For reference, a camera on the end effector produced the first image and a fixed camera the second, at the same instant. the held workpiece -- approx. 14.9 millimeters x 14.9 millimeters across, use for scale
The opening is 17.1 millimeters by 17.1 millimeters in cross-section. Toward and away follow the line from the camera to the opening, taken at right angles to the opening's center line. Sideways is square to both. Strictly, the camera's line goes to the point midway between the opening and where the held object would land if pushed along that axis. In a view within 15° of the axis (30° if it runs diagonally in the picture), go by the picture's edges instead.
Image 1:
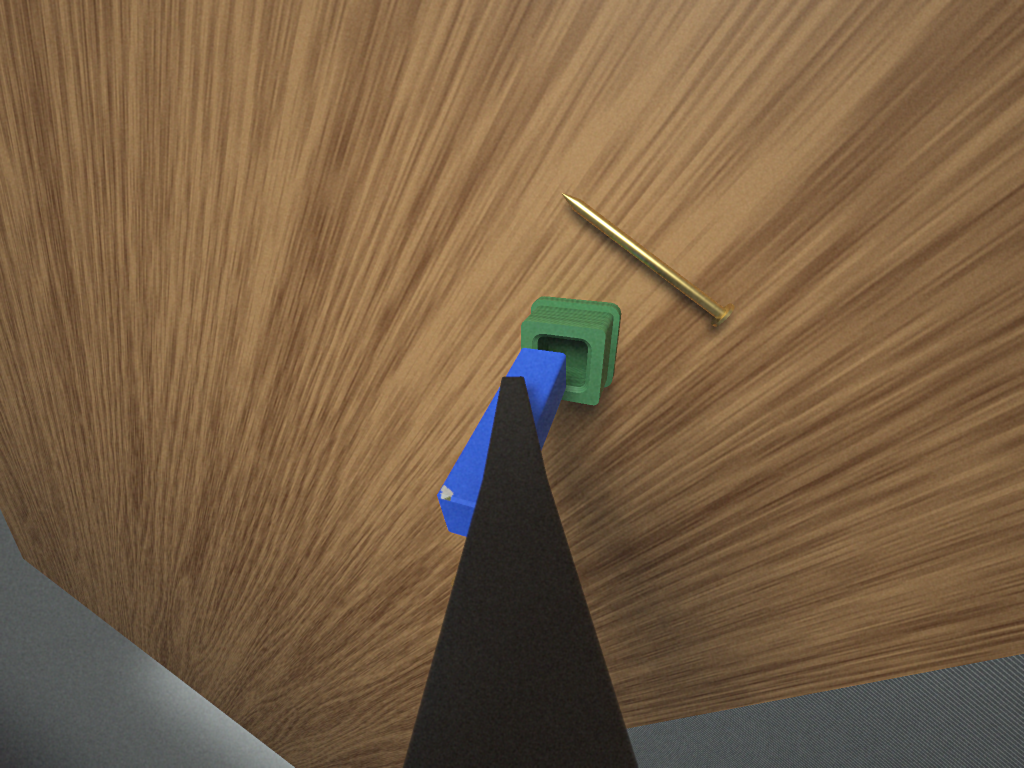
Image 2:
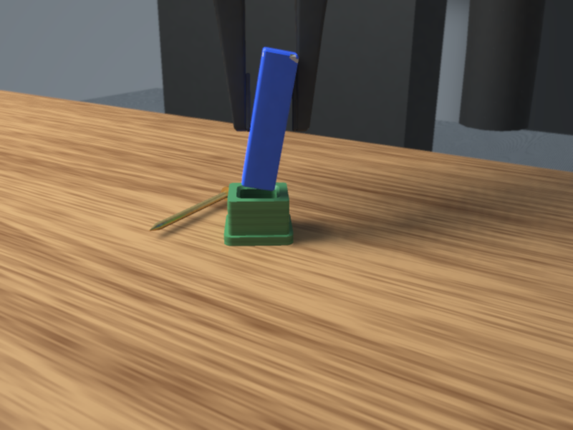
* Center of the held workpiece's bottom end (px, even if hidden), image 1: (544, 367)
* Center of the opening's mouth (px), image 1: (560, 363)
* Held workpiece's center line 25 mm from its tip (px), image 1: (519, 419)
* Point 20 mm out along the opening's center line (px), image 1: (543, 392)
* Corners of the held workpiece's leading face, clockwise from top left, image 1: (523, 348), (564, 353), (564, 386), (526, 380)
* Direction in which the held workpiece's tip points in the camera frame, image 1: [0.34, -0.61, 0.72]
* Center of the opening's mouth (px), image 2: (258, 191)
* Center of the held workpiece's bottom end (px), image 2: (257, 184)
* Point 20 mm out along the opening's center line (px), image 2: (257, 149)
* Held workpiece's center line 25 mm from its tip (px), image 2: (267, 130)
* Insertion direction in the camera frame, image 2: [-0.01, 0.94, 0.35]
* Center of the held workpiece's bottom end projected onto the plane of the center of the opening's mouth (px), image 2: (257, 194)
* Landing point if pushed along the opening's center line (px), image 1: (548, 361)

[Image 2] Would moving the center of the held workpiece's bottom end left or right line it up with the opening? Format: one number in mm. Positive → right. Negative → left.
0.1

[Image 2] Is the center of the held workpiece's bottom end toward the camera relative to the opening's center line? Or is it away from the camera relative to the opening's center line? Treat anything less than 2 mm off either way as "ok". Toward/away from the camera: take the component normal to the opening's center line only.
Toward

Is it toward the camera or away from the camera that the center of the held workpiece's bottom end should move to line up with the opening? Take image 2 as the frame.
Away

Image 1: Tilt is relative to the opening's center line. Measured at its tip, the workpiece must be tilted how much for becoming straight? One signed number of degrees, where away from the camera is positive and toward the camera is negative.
+8.6°

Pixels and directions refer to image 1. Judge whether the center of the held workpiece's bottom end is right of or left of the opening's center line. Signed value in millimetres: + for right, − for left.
-3.8

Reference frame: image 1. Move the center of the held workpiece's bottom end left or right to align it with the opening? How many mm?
3.8 mm right
